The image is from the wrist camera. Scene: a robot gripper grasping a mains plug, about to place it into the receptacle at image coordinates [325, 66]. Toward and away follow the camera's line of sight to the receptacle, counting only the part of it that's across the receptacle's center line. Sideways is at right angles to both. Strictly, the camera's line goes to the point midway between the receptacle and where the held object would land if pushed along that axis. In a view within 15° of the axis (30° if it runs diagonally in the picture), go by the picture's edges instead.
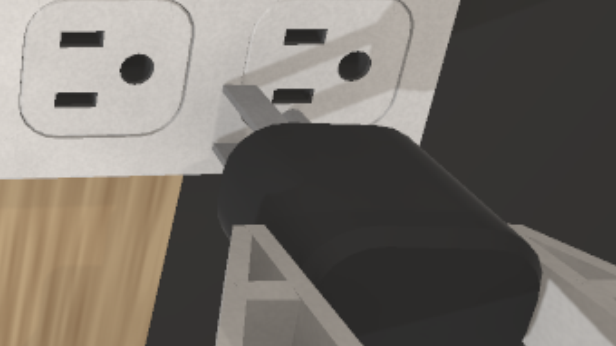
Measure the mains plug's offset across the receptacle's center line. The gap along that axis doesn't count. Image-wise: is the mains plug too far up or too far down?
Too far down
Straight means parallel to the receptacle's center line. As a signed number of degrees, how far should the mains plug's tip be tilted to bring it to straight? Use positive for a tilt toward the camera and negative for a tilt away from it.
+3.6°
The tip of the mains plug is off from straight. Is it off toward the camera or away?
away
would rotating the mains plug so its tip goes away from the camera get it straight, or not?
no
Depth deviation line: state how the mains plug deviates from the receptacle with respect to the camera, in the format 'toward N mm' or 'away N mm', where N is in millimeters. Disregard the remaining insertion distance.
toward 1.6 mm
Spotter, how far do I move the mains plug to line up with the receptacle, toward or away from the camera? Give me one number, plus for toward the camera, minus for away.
-1.6 mm
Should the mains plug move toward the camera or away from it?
away
